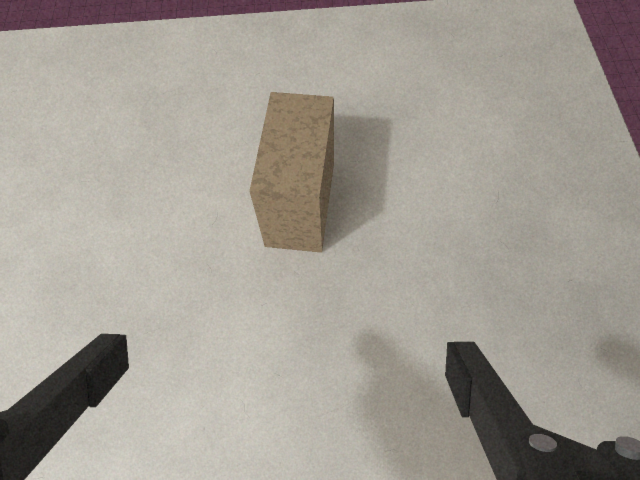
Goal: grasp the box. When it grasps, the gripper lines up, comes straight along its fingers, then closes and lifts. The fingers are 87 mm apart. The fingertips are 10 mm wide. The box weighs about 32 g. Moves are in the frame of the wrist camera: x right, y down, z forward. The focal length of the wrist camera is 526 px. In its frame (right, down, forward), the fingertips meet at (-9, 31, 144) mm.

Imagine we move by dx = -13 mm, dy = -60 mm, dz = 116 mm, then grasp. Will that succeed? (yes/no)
yes

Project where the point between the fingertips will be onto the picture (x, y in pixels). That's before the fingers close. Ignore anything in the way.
(274, 182)

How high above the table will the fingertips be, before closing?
57 mm

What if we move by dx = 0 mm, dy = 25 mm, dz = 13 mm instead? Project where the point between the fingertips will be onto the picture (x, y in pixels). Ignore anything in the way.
(288, 431)

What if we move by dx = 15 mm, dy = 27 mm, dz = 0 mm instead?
(339, 452)

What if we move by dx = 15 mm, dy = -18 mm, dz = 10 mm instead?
(338, 285)

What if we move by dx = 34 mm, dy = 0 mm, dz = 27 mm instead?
(394, 336)

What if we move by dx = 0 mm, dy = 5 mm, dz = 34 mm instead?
(290, 348)

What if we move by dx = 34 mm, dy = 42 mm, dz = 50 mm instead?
(385, 439)

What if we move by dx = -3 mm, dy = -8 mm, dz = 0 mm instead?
(273, 327)
